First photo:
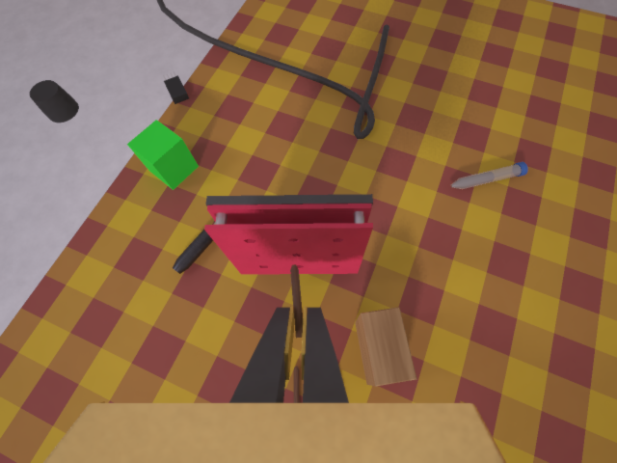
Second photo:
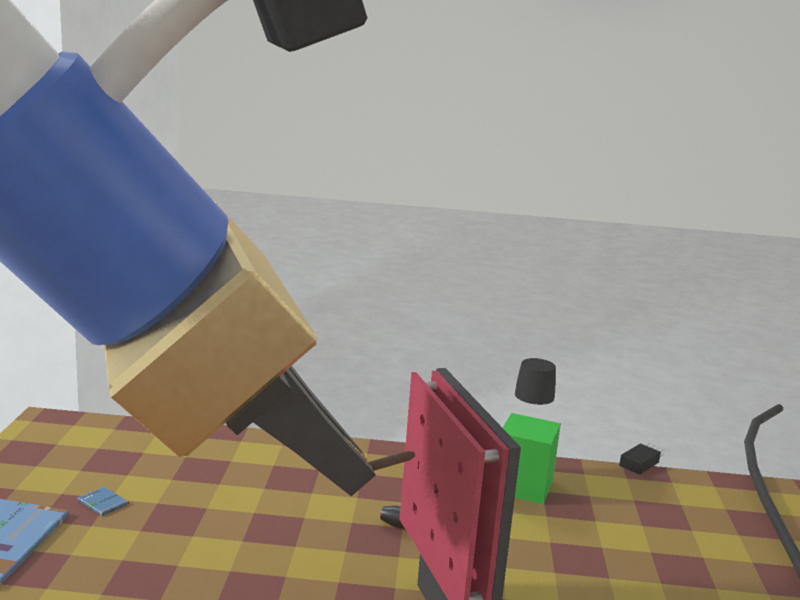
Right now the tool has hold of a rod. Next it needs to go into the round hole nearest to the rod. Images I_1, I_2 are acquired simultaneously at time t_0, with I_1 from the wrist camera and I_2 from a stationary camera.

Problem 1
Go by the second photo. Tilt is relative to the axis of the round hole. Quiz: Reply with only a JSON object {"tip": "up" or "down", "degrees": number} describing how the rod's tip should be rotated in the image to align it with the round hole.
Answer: {"tip": "down", "degrees": 9.5}

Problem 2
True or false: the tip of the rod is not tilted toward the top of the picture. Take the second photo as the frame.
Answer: False

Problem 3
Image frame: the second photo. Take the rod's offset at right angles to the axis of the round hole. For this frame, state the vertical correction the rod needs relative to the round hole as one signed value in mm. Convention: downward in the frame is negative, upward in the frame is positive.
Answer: +3 mm

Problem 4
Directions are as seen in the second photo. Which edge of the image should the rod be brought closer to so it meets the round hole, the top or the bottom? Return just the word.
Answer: top

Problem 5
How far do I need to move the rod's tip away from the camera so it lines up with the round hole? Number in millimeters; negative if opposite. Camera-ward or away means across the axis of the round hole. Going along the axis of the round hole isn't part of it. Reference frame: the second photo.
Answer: -2

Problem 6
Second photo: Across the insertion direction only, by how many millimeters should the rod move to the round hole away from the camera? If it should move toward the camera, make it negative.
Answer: -2 mm
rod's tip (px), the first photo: (294, 264)
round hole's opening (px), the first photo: (293, 240)
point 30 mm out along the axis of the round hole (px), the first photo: (292, 301)
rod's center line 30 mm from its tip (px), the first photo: (299, 327)
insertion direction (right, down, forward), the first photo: [0.00, -0.93, 0.38]
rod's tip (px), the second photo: (414, 454)
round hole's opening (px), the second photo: (440, 443)
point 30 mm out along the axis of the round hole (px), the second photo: (371, 450)
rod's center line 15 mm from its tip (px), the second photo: (380, 463)
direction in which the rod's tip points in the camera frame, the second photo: [0.91, -0.20, 0.37]
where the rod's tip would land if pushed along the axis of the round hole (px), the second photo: (439, 451)
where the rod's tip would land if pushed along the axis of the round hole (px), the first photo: (294, 243)

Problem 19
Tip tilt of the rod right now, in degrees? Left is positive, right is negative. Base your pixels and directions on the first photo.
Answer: +6.1°
